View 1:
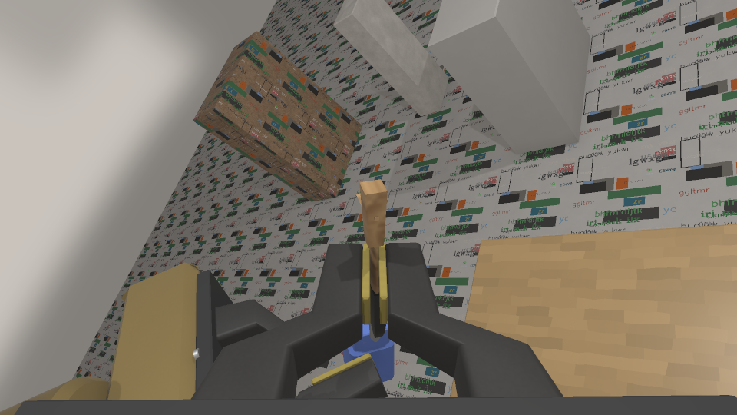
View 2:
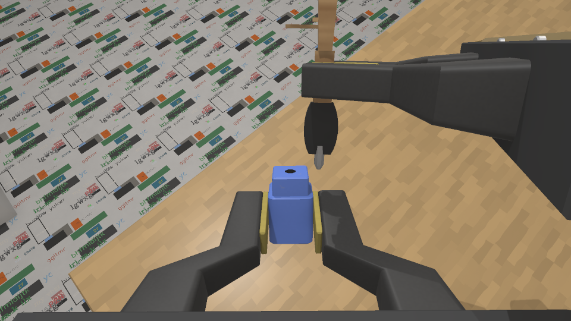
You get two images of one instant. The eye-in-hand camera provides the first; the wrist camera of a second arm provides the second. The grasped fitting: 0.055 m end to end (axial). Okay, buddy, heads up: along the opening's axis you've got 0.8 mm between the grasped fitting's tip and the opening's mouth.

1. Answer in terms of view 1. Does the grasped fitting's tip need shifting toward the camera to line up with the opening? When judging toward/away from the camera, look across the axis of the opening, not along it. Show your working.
View 1: leading end at [375, 340], opening at [366, 319]
View 2: leading end at [318, 168], opening at [290, 171]
Let g be the gap along the axis, d the offset away from view 1's camera, and s the offset to the right in view 1
s ≈ 2.6 mm
In view 1 it looks -6.2 mm out along the axis: 0.68 g + 0.73 d - 0.01 s = -6.2
In view 2 it looks 9.6 mm across the axis (right is positive): -0.96 d + 0.28 s = 9.6
Solving: g = 0.8 mm, d = -9.2 mm
Answer: no
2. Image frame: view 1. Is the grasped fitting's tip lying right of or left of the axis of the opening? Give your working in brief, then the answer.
Leading end at [375, 340], opening at [366, 319]
Gap along the axis ≈ 0.8 mm
Pushed straight in, it lands at [375, 341]
Its miss has a component of 8.4 px right
Scale that way ≈ 3.2 px/mm
Offset = 8.4 / 3.2 = 2.6 mm
Answer: right
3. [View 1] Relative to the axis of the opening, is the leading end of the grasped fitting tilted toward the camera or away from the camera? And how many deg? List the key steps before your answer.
If it were straight, the grasped fitting would be seen about 41° from end-on
It's seen about 39° from end-on
Its tail end leans 41 - 39 = 2° toward the camera, so its leading end points away from the camera
Answer: away, 2°
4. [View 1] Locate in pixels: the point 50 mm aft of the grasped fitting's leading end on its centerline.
[373, 204]
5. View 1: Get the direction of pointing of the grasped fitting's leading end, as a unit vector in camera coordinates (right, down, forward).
[0.02, 0.82, 0.57]
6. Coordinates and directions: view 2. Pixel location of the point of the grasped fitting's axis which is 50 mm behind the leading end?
[327, 8]
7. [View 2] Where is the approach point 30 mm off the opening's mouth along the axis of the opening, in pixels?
[289, 81]
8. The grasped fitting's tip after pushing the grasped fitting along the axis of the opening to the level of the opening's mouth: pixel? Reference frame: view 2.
[318, 171]
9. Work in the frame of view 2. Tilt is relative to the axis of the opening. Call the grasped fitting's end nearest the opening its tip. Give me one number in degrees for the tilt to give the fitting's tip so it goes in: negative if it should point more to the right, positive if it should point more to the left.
-2°
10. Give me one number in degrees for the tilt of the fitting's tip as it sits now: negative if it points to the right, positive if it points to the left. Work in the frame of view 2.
+2°
